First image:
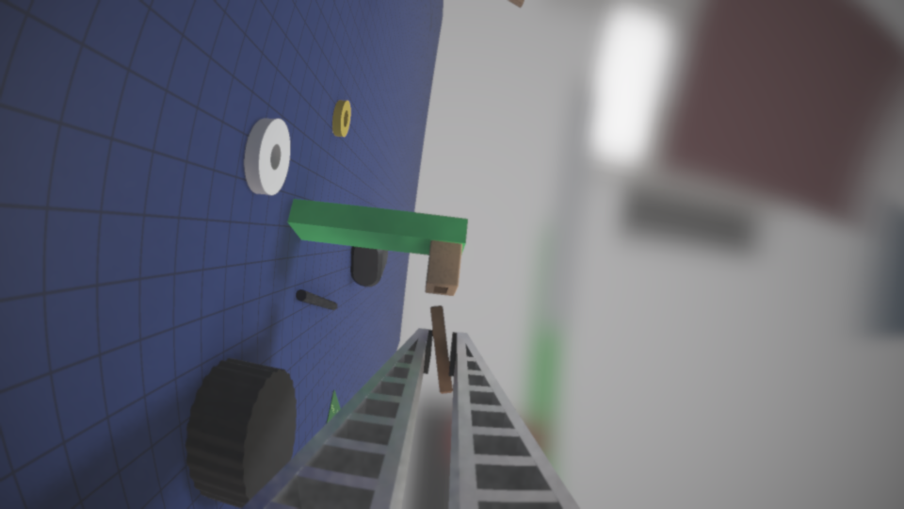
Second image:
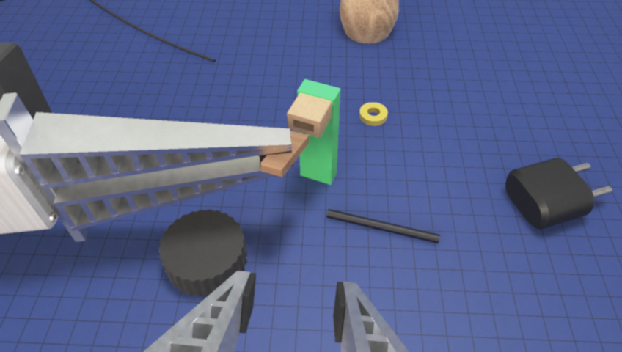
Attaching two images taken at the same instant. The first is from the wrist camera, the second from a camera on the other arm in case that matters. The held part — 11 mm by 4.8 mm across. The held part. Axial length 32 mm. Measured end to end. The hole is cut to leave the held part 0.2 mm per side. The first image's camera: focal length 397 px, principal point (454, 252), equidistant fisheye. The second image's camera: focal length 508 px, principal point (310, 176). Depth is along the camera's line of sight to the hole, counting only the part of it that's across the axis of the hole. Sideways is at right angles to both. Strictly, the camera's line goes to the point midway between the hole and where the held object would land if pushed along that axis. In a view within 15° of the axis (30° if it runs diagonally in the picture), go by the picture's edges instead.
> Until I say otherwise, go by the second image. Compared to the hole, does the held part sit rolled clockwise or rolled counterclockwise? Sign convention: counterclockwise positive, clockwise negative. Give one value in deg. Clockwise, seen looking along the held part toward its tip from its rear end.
3
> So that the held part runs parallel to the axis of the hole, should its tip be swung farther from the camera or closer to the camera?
Closer
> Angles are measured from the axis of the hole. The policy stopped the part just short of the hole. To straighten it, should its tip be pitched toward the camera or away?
Its tip should be pitched toward the camera.
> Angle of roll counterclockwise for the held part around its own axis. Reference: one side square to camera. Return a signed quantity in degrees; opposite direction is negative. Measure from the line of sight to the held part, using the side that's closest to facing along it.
31
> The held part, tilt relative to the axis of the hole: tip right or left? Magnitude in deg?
5° right
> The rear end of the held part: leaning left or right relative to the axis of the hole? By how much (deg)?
5° left
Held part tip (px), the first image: (436, 308)
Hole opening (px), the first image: (440, 290)
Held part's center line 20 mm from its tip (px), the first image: (442, 360)
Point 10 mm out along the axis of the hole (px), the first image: (437, 315)
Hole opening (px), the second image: (303, 125)
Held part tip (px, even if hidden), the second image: (299, 136)
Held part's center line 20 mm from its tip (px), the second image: (282, 157)
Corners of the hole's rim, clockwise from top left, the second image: (293, 119), (313, 124), (313, 132), (293, 126)
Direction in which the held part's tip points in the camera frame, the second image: [0.39, -0.55, 0.74]
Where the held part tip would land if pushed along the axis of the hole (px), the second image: (304, 127)
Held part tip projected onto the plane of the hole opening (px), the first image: (438, 290)
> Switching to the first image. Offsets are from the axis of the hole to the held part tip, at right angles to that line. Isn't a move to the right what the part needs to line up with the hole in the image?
Yes
